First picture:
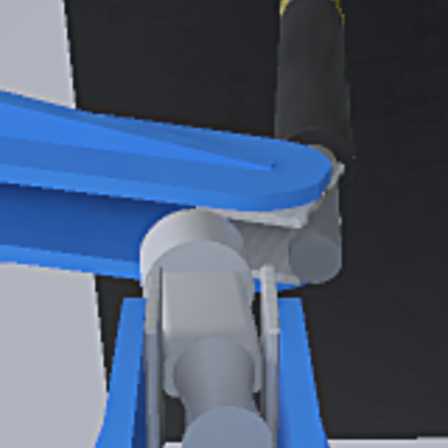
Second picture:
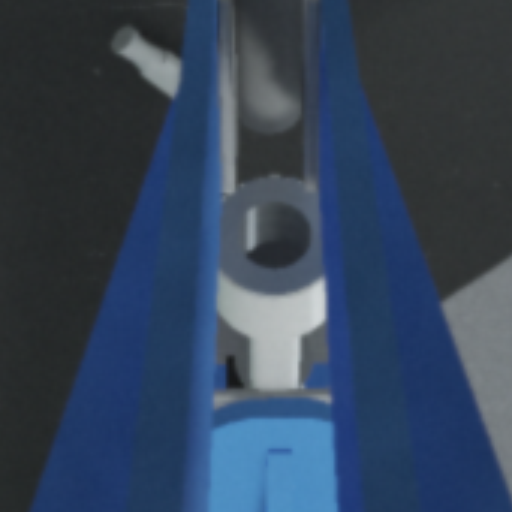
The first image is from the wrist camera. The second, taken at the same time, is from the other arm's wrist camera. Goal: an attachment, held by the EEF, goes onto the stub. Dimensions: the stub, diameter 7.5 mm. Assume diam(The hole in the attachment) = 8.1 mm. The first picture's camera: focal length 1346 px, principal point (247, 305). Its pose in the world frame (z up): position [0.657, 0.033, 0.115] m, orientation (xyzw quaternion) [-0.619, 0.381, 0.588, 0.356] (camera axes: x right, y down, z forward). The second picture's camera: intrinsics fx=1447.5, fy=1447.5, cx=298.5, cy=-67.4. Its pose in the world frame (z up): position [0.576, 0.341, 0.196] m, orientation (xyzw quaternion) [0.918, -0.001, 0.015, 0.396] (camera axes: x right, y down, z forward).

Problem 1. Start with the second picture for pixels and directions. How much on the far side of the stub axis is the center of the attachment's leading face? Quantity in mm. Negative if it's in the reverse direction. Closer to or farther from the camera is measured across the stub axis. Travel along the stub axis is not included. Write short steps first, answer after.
The second picture: leading end at (274, 234), stub at (269, 108)
The first picture: leading end at (192, 256), stub at (315, 259)
Let g be the gap along the axis, d the offset away from the second picture's camera, and s the offset to the right in the second picture
s ≈ 0.5 mm
In the second picture it looks 13.6 mm out along the axis: 0.66 g - 0.75 d = 13.6
In the first picture it looks -17.1 mm across the axis (right is positive): 1.0 d + 0.05 s = -17.1
Solving: g = 1.1 mm, d = -17.1 mm
Answer: -17.1

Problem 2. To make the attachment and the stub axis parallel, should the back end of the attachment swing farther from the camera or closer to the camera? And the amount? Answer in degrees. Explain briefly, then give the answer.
Leading end at (274, 234)
30 mm back along its center line: (274, 350)
If it were straight, that would be at (275, 383)
The difference has a component of 32.3 px farther from the camera
At about 7.15 px/mm, that's 32.3 / 7.15 = 4.5 mm
Its back end leans asin(4.5 / 30) = 9° that way, so its leading end points closer to the camera
Answer: 9° closer
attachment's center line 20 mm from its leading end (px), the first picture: (204, 323)
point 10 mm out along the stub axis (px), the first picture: (315, 290)
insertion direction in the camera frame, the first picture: [0.04, -0.46, 0.89]
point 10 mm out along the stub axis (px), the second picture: (269, 163)
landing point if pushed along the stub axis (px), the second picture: (274, 227)
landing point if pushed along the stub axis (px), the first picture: (193, 253)
